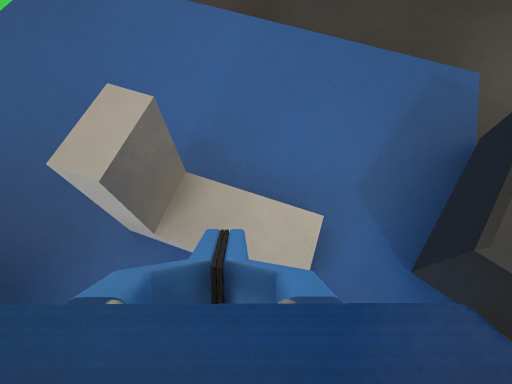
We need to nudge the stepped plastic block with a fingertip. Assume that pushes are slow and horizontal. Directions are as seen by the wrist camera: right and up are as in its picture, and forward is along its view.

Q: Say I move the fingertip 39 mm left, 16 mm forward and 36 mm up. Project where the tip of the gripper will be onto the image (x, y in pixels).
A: [139, 167]

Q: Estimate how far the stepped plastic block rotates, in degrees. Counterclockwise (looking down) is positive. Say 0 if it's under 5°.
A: -17

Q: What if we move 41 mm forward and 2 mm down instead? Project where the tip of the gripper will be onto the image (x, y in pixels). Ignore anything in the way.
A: [233, 243]

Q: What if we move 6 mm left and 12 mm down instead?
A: [209, 287]
